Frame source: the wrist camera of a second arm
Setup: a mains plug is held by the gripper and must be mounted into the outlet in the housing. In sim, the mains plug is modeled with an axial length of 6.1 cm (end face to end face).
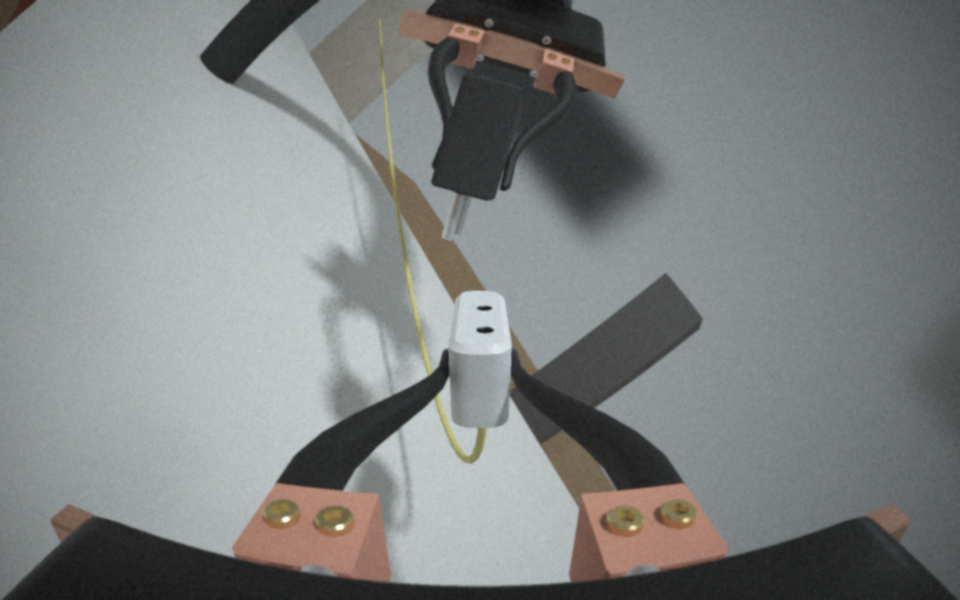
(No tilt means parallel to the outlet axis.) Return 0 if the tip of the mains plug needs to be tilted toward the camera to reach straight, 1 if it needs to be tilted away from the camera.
1
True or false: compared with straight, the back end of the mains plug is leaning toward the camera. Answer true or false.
false
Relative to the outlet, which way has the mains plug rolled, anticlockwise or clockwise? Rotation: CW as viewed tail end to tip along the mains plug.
clockwise
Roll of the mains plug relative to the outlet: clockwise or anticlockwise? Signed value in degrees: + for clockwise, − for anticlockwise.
7
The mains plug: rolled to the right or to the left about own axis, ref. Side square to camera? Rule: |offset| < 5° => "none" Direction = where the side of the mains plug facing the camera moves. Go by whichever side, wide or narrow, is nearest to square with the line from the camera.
left
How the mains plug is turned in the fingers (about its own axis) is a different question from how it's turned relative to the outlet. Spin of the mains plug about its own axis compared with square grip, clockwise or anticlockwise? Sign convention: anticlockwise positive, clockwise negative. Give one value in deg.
-7
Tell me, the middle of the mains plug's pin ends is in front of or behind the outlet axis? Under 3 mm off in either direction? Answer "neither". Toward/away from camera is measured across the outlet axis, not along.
behind
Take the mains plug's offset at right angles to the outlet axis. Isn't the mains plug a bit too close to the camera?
No
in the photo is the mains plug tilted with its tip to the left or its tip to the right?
left
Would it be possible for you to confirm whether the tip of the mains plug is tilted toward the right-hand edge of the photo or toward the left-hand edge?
It is tilted toward the left-hand edge.
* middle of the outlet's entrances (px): (484,318)
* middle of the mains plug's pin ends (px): (451,236)
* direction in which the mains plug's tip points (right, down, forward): [-0.28, 0.92, 0.26]
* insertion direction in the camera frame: [0.00, 0.94, 0.33]
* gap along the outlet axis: 19.5 mm
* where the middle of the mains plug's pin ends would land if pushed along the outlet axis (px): (452,283)
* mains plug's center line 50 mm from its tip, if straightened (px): (450,109)
